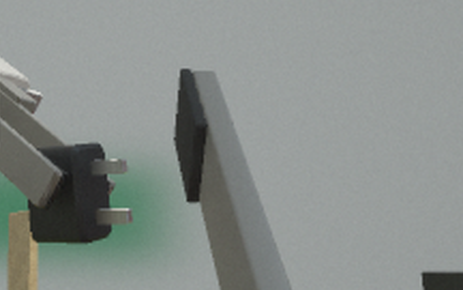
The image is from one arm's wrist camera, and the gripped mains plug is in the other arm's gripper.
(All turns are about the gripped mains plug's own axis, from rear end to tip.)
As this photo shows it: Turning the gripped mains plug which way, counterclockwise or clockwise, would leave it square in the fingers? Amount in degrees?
clockwise, 13 deg
